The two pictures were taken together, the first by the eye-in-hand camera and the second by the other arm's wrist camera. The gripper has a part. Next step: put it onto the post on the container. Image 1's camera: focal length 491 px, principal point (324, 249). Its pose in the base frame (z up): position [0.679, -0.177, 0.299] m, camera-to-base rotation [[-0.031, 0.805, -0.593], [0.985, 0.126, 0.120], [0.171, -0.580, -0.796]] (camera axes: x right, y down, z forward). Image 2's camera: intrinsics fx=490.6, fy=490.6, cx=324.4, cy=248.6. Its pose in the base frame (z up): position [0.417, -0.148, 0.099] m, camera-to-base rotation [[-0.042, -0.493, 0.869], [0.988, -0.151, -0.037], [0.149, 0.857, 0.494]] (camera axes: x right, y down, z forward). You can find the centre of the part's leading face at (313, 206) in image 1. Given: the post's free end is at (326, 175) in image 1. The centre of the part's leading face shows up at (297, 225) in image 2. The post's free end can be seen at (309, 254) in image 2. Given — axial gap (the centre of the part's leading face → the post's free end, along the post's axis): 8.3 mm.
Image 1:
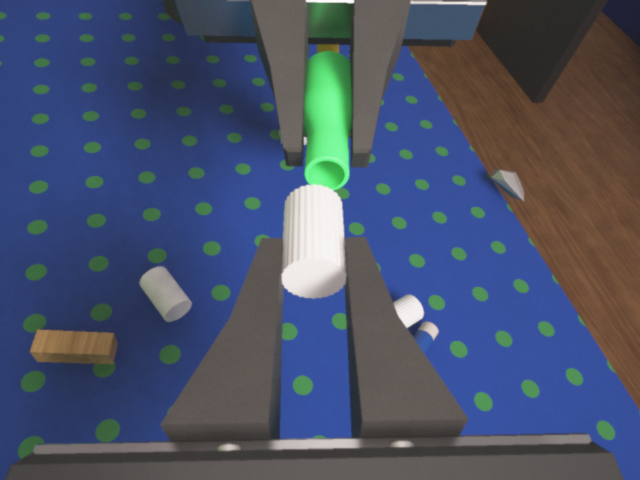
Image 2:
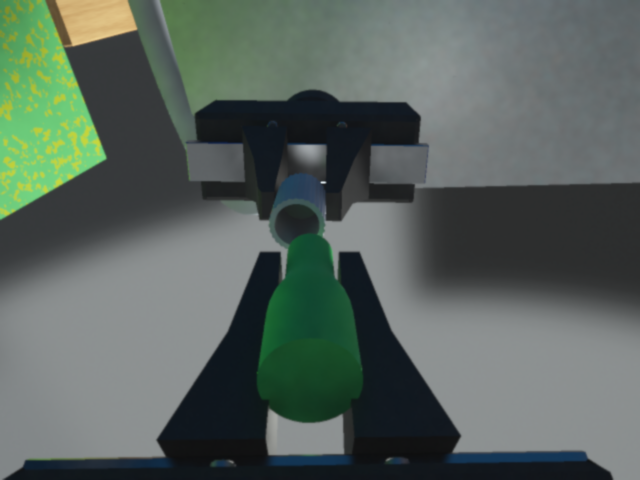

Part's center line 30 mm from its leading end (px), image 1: (314, 275)
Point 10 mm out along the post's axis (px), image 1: (326, 194)
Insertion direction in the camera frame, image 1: [0.01, -0.75, 0.66]
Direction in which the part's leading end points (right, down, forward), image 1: [-0.02, -0.75, 0.66]
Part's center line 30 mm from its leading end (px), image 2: (301, 197)
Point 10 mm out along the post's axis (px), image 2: (309, 242)
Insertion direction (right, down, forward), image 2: [0.03, 0.41, -0.91]
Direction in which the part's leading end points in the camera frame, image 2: [-0.01, 0.41, -0.91]
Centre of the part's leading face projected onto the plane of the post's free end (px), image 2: (296, 234)
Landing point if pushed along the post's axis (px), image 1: (314, 190)
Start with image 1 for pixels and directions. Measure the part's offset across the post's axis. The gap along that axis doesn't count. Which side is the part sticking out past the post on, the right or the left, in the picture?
left
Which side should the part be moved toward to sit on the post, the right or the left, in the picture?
right
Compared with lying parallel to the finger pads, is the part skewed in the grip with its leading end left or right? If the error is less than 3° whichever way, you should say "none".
none
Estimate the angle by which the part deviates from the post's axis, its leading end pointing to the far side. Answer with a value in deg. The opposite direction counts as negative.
0
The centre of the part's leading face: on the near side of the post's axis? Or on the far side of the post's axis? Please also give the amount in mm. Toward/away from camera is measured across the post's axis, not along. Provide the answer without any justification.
Far side, 7.1 mm
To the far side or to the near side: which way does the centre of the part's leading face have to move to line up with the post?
Near side
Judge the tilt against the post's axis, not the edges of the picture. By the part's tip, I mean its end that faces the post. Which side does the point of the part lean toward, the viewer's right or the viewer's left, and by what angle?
The viewer's left, 2°
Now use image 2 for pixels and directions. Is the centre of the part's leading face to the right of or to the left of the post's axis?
Left
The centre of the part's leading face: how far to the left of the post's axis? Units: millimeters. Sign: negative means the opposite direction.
4.6
